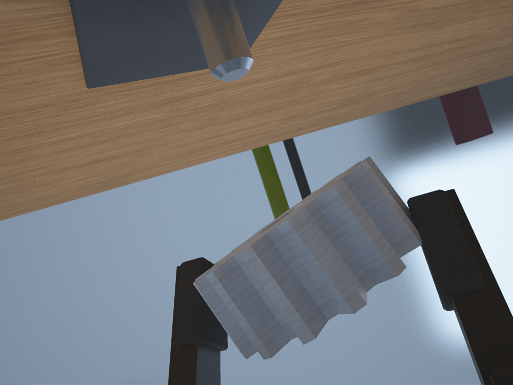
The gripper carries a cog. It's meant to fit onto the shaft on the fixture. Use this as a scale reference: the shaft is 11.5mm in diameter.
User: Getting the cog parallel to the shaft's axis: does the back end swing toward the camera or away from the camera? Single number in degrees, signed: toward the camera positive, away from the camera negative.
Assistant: -2
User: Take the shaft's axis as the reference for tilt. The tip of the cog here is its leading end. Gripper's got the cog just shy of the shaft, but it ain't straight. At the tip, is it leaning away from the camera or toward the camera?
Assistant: Away
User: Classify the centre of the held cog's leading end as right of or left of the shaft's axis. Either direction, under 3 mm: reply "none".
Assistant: none
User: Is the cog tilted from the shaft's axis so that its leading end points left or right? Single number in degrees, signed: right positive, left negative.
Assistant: -17
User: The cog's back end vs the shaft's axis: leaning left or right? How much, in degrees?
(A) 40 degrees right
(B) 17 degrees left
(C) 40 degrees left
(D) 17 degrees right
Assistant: D
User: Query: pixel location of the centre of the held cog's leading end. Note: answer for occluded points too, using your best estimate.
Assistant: (280, 218)
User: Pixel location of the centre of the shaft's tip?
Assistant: (235, 75)
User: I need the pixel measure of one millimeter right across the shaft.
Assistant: 3.9
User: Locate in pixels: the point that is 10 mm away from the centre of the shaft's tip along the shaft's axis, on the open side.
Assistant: (247, 112)
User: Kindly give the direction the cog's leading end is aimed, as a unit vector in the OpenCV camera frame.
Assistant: [-0.58, -0.81, 0.06]
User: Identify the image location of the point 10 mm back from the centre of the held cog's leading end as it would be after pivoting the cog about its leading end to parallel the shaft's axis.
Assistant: (292, 256)
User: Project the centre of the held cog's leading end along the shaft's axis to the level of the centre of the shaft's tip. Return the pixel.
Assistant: (231, 73)
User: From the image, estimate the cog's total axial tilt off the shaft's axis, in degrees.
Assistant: 17
